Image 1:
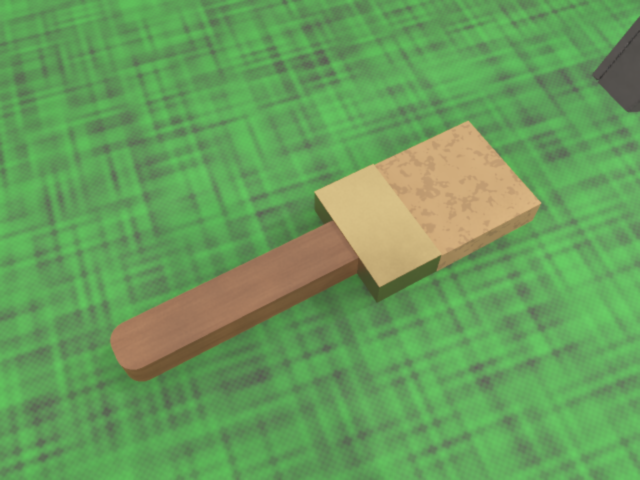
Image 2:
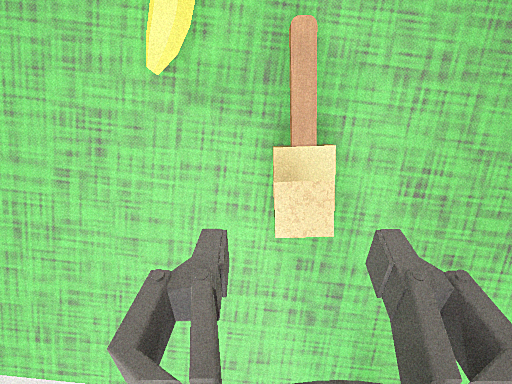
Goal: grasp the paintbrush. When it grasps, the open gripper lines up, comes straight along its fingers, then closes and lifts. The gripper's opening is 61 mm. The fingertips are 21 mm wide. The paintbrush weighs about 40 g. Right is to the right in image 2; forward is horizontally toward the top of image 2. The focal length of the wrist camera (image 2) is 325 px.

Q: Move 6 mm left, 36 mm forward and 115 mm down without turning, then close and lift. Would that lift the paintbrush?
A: No

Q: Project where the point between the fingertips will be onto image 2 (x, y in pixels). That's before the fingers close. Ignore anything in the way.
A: (273, 142)

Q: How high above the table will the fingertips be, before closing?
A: 6 mm

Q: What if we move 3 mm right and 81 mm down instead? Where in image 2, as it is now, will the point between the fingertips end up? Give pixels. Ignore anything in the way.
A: (287, 199)

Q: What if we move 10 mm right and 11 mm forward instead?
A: (323, 221)

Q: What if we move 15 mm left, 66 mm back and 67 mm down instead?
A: (261, 298)

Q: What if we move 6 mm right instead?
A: (313, 246)

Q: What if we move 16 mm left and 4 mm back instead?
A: (262, 254)

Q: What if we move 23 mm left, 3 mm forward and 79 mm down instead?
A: (249, 196)

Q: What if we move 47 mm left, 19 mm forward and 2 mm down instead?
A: (190, 202)

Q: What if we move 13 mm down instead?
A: (295, 235)
